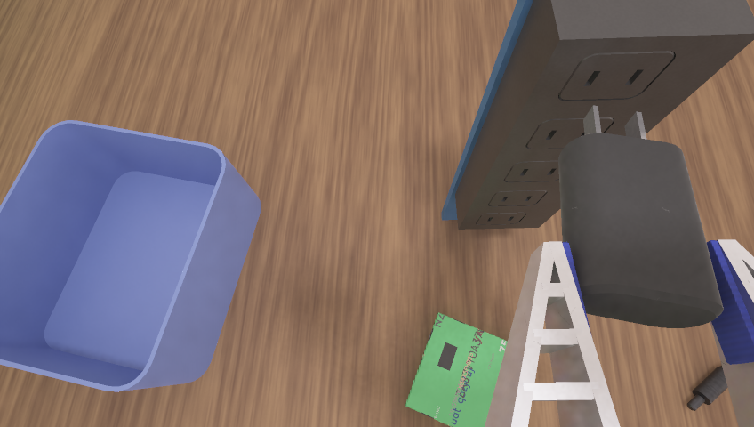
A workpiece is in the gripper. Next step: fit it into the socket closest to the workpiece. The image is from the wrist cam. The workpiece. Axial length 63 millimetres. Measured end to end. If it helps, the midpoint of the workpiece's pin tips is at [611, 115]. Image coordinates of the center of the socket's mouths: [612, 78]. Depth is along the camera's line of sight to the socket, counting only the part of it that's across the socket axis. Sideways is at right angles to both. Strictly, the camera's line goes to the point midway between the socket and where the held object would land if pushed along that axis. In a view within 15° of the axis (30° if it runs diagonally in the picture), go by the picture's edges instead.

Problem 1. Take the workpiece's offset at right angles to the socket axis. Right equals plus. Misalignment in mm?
-2.9 mm
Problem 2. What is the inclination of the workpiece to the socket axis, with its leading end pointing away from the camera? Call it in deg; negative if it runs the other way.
15
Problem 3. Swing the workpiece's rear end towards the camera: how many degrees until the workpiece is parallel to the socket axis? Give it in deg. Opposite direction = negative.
-15
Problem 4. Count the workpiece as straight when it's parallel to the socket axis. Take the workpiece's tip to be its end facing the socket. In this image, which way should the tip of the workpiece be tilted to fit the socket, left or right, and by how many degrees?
Left, 4 degrees
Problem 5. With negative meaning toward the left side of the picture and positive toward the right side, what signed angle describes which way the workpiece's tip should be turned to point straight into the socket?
-4°
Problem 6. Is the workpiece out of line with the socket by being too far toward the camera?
No
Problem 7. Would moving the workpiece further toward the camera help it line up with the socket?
Yes
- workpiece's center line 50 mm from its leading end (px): [633, 261]
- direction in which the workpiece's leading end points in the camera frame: [0.19, -0.85, 0.50]
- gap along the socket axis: 9.8 mm
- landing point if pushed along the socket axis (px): [604, 89]
